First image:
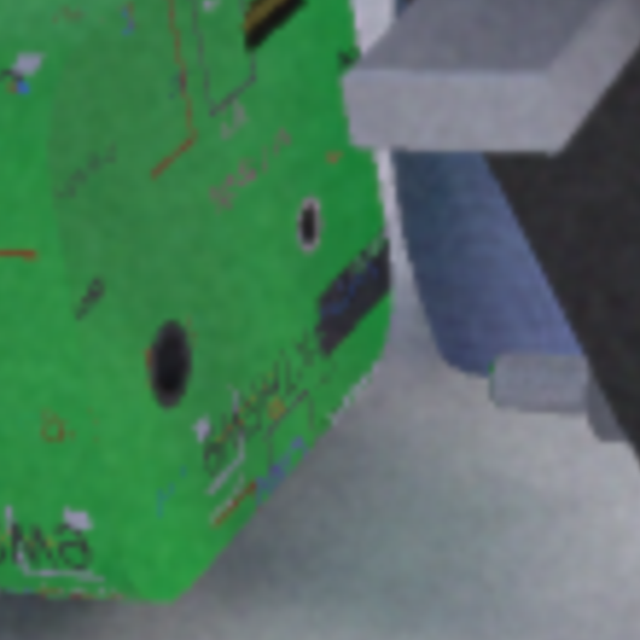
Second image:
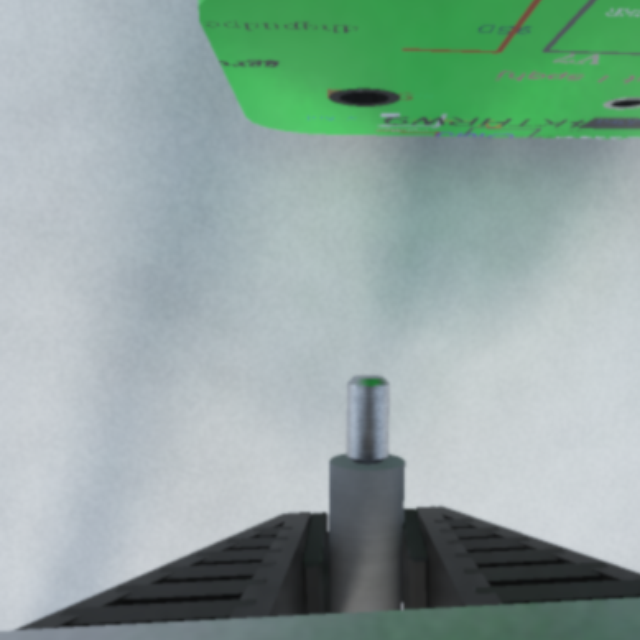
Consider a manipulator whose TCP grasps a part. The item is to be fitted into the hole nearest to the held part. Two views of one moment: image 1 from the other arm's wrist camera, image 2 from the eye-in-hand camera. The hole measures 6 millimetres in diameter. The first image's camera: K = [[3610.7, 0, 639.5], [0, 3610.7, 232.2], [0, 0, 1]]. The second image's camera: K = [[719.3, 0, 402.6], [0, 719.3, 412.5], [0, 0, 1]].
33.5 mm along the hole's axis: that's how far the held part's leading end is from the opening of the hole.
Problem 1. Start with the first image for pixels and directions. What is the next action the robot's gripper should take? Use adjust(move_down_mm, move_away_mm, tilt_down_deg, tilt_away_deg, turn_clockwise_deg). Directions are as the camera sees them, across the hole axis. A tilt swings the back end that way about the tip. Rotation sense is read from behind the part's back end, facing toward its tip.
adjust(0.2, 0.1, -1, 1, 0)
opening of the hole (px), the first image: [170, 364]
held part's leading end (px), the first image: [495, 380]
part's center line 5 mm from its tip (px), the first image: [545, 383]
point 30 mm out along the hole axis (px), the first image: [461, 379]
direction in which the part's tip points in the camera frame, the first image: [-0.93, -0.05, 0.37]
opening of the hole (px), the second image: [364, 97]
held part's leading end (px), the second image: [368, 376]
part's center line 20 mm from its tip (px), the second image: [366, 527]
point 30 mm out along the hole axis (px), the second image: [368, 349]
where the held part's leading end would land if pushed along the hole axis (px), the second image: [364, 97]
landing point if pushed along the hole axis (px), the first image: [170, 363]
